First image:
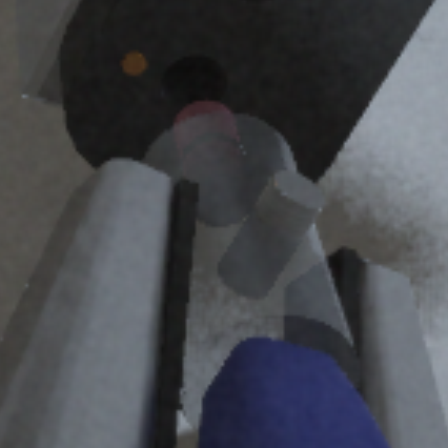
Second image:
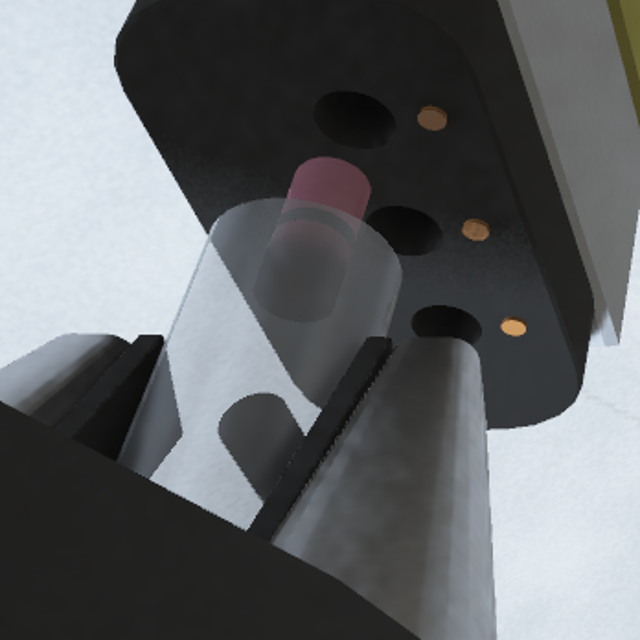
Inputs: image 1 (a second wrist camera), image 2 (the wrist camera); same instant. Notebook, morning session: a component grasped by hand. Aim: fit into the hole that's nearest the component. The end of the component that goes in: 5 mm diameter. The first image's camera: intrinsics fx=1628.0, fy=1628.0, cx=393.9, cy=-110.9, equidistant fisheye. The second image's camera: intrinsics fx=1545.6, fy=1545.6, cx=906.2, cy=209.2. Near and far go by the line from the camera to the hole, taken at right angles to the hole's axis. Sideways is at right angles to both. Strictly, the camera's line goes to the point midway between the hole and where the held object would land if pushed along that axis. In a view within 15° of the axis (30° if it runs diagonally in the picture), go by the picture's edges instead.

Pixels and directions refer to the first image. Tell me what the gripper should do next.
It's lined up and straight, so slide it straight in.
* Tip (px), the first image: (203, 124)
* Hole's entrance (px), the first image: (194, 84)
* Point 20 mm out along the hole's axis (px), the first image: (229, 228)
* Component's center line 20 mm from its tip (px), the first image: (242, 280)
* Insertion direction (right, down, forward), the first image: [-0.23, -0.44, 0.87]
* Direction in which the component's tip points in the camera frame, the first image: [-0.23, -0.44, 0.87]
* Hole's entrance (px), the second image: (354, 120)
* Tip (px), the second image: (333, 181)
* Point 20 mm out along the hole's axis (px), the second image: (279, 340)
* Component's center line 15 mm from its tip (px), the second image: (274, 354)
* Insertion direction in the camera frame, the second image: [-0.01, -0.73, 0.69]
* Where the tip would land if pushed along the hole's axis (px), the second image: (354, 120)
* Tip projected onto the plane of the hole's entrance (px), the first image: (194, 84)
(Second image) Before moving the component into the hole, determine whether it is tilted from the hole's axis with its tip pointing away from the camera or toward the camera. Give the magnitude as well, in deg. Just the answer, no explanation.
0.0°
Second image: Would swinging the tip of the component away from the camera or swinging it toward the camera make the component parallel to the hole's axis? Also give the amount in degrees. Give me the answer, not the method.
0.0°
